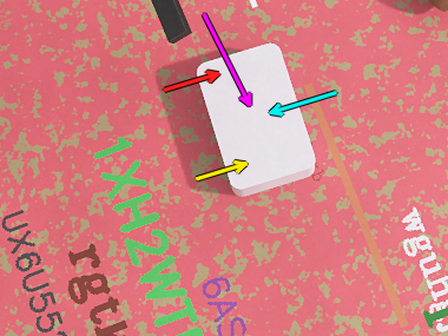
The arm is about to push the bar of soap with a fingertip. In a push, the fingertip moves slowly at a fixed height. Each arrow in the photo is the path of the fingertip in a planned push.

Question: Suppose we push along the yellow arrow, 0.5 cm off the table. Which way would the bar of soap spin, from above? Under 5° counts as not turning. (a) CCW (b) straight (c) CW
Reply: a

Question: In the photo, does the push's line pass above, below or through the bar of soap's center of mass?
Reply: Below it

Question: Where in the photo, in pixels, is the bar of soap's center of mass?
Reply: (256, 120)

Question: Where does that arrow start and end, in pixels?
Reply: From (197, 178) to (245, 163)
